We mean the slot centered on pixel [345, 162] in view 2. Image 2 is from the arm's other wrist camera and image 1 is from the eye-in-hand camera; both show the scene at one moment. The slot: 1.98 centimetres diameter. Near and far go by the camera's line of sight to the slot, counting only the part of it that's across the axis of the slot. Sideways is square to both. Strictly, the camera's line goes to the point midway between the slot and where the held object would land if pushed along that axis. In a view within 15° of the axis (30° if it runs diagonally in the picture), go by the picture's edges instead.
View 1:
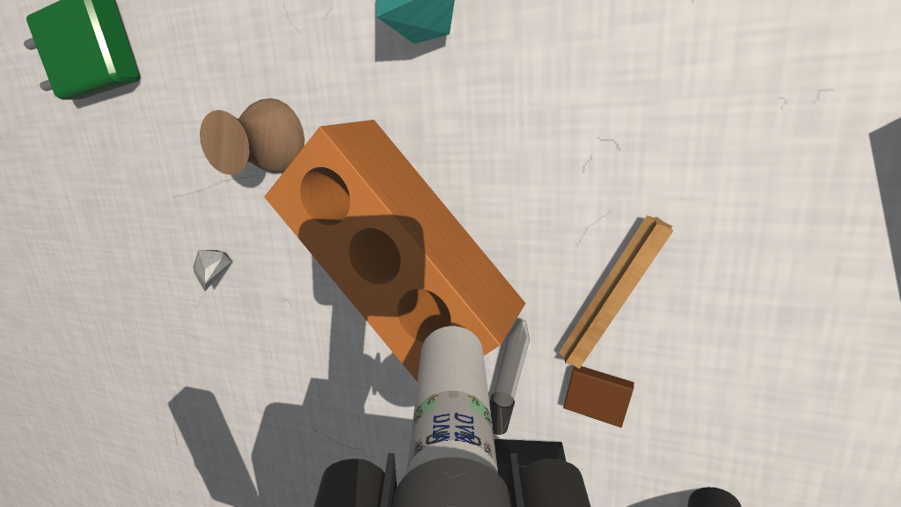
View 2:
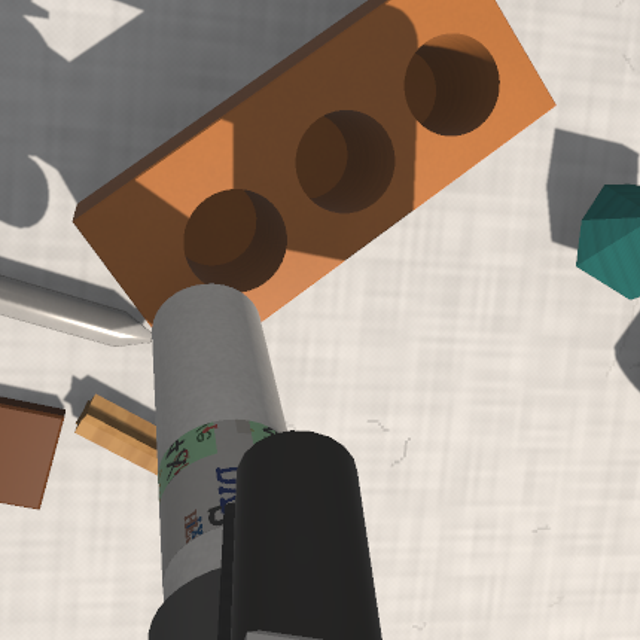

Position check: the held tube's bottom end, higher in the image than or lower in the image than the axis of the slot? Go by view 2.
Lower
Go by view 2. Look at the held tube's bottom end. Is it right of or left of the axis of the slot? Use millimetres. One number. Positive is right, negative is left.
-28.4
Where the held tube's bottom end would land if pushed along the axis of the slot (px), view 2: [199, 313]
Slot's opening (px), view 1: [374, 256]
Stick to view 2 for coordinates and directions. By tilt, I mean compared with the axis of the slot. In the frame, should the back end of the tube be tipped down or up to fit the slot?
up
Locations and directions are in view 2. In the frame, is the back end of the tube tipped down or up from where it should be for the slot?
down
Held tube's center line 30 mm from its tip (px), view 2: [223, 448]
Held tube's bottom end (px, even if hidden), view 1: [452, 352]
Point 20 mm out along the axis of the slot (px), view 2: [380, 167]
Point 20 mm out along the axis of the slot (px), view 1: [339, 277]
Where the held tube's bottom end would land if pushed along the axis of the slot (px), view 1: [463, 337]
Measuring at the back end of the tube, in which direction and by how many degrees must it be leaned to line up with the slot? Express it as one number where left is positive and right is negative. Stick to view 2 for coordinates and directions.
-2°
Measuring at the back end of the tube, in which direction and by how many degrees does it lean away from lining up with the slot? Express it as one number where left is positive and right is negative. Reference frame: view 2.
+2°
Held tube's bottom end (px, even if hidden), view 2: [206, 326]
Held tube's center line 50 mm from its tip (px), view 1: [452, 471]
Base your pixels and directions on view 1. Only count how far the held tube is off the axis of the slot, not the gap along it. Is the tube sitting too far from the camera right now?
No
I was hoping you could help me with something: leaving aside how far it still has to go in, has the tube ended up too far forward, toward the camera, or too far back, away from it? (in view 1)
forward
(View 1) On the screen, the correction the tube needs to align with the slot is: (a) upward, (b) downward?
(a) upward
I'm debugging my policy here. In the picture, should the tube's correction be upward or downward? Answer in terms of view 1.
Upward
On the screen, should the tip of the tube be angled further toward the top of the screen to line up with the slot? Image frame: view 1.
No
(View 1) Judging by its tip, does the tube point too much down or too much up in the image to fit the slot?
up
